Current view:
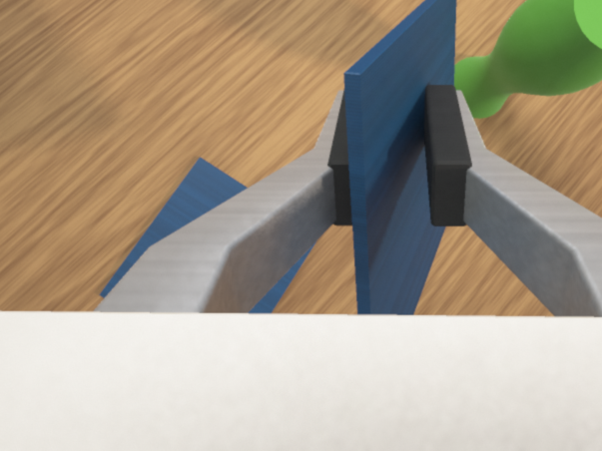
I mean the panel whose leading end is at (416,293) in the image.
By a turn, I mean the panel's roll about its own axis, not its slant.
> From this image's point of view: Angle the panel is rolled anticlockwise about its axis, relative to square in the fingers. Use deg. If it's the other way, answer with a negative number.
-17
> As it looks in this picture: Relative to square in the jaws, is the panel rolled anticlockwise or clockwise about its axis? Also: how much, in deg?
clockwise, 17°
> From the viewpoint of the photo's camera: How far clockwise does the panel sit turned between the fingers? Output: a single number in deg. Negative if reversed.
17
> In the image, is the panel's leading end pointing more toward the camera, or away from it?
away
